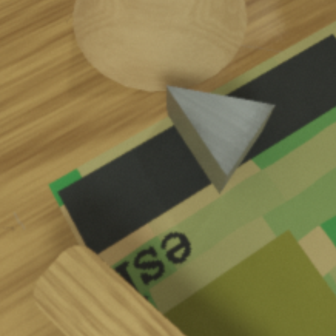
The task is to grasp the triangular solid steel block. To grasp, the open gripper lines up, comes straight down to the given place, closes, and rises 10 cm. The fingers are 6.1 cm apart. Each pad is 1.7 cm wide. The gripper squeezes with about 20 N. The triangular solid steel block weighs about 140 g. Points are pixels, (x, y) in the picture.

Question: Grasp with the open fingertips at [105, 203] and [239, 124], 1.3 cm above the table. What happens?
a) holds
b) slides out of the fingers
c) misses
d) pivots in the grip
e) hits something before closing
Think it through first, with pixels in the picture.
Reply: Way in: a finger hits the triangular solid steel block at [235, 98].
Answer: e
